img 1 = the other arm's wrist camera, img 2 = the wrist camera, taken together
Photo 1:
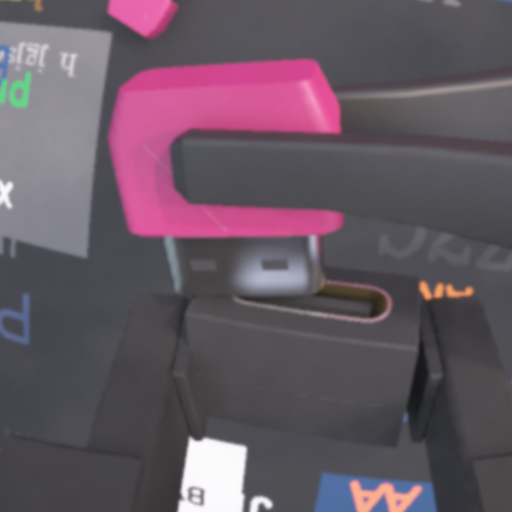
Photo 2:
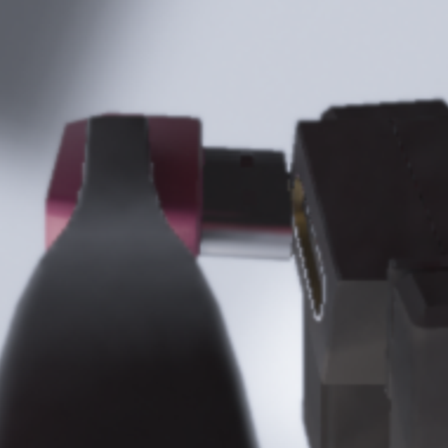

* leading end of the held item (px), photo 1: (247,282)
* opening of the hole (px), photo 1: (309,295)
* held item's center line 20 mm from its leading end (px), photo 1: (229,161)
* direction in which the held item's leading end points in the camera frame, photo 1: [0.05, 0.93, 0.37]
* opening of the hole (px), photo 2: (307,243)
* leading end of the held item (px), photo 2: (287,203)
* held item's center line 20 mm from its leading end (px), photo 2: (141,195)
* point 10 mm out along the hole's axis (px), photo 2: (230,243)
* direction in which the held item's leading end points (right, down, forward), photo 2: [1.00, 0.05, -0.06]
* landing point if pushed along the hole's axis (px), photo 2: (296,203)
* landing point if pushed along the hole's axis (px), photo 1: (248,288)
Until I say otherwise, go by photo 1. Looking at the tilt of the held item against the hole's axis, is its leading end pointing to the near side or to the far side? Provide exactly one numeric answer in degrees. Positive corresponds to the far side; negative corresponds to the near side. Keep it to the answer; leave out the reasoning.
-1
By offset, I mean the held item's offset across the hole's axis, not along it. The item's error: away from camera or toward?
Away from the camera.
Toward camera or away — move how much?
1.7 mm toward the camera.
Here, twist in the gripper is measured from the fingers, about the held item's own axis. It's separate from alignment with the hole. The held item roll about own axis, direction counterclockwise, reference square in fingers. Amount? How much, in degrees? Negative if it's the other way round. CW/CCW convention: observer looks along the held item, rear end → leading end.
0
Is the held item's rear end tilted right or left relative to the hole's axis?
left
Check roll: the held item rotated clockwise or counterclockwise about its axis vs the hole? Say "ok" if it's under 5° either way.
counterclockwise
